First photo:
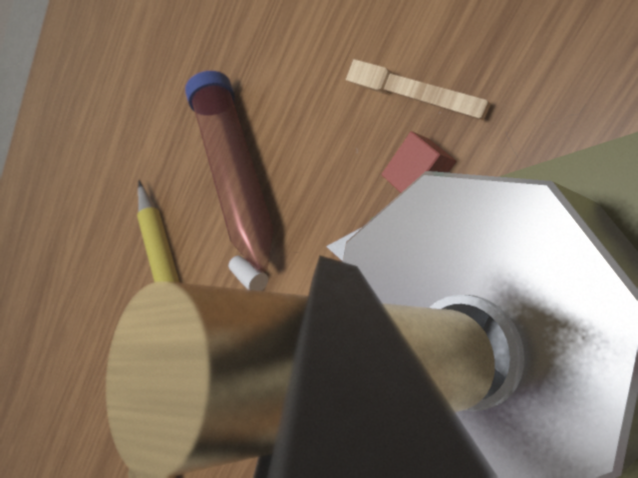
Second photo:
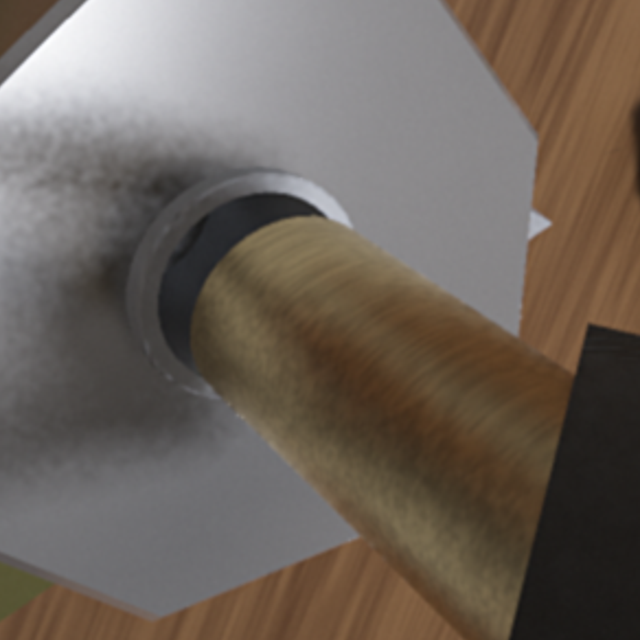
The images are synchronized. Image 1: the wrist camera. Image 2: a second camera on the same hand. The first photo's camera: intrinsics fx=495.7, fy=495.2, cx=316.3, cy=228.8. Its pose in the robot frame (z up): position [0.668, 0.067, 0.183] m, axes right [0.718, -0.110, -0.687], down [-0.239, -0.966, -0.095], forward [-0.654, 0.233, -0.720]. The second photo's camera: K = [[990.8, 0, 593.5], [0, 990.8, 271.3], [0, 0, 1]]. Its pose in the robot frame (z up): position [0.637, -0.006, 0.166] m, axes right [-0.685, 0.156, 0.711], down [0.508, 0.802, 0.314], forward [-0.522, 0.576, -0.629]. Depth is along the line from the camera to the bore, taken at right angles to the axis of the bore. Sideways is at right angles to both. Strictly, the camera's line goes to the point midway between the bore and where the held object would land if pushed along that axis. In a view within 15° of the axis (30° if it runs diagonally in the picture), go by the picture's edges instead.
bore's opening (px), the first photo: [462, 351]
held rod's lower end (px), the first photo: [446, 359]
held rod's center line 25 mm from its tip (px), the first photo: [392, 362]
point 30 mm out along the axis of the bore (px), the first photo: [399, 362]
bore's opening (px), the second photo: [258, 289]
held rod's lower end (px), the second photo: [292, 313]
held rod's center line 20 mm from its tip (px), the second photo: [385, 388]
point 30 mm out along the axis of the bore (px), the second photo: [395, 378]
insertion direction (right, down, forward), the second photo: [-0.71, -0.31, 0.63]
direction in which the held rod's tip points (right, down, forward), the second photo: [-0.69, -0.38, 0.61]
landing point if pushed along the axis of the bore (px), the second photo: [250, 286]
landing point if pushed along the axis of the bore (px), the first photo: [465, 355]

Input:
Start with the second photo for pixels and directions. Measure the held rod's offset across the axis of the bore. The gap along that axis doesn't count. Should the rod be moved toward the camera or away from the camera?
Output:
away from the camera

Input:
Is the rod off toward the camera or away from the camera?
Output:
toward the camera

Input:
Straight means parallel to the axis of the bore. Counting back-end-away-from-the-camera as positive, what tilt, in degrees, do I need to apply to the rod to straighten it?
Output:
-2 degrees

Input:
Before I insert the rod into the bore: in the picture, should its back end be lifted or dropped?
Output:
Lifted

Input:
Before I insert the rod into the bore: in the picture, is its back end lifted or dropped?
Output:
Dropped
